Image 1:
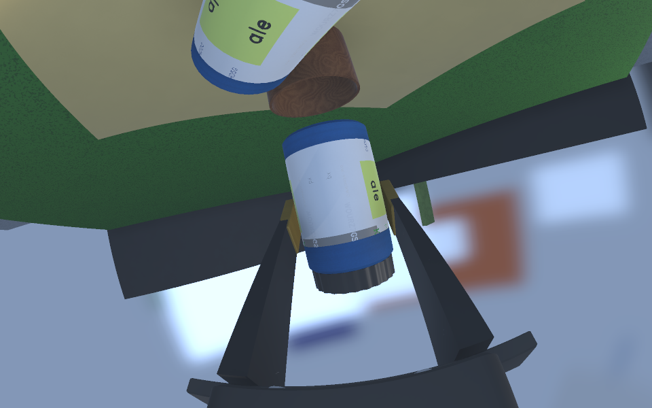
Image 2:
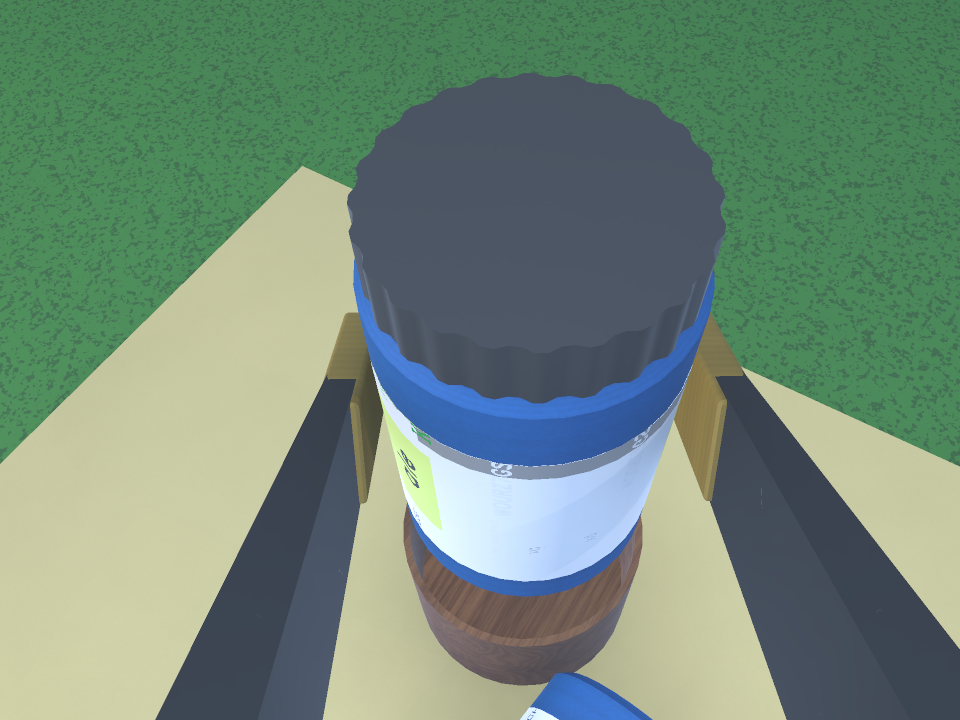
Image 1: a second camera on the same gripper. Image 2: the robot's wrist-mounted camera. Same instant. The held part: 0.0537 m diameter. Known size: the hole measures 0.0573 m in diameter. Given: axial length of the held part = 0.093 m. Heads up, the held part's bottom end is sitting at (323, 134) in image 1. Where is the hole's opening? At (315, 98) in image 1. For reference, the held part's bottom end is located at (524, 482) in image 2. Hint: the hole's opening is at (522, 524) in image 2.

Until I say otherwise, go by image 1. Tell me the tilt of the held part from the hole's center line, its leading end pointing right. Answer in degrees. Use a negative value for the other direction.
1
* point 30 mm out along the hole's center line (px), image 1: (325, 140)
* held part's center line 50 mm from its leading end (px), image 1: (341, 212)
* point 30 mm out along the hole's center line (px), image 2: (522, 474)
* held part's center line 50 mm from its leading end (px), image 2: (528, 365)
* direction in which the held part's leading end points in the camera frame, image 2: [0.03, 0.54, 0.84]
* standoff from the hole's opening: 25.8 mm
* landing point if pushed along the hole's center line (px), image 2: (523, 525)
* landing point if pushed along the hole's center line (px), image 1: (314, 98)

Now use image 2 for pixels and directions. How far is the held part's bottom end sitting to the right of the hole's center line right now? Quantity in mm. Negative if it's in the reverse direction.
0.3
